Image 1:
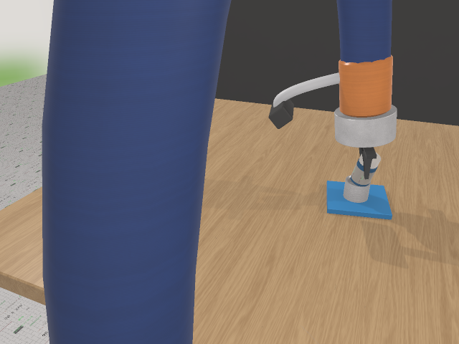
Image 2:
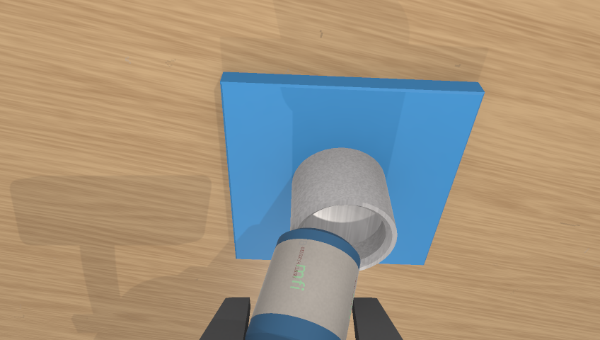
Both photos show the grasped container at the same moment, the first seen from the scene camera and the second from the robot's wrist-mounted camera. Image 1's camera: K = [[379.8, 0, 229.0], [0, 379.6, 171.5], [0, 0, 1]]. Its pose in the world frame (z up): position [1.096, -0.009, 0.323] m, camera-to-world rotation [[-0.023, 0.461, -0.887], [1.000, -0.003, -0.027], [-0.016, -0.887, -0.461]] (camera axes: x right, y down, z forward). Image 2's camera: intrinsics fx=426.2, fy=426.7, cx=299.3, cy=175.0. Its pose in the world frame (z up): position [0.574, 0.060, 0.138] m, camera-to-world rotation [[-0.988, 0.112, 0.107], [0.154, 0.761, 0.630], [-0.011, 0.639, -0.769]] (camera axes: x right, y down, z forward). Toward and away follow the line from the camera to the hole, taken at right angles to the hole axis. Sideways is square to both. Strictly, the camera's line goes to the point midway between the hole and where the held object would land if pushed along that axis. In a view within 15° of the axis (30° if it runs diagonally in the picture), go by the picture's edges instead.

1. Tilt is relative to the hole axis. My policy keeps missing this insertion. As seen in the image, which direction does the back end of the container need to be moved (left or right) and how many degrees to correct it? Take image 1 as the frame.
Left, 13 degrees
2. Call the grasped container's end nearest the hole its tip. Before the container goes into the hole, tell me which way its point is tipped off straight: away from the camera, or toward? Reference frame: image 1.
Away
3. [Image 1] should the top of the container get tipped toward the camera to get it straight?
no
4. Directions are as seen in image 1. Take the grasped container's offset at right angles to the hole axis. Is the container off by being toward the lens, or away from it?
Toward the lens, 8.2 mm.
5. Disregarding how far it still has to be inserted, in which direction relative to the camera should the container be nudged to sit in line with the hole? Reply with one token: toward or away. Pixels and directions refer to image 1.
away
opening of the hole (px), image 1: [358, 180]
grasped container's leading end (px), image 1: [359, 180]
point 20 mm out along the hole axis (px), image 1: [359, 168]
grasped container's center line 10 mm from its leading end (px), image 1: [361, 176]
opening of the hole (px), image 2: [343, 239]
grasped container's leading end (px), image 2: [319, 248]
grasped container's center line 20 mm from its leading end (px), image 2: [305, 303]
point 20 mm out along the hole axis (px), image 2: [347, 288]
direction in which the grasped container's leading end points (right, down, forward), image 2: [0.25, -0.74, 0.62]
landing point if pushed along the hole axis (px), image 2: [319, 240]
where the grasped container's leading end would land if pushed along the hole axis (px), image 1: [358, 183]
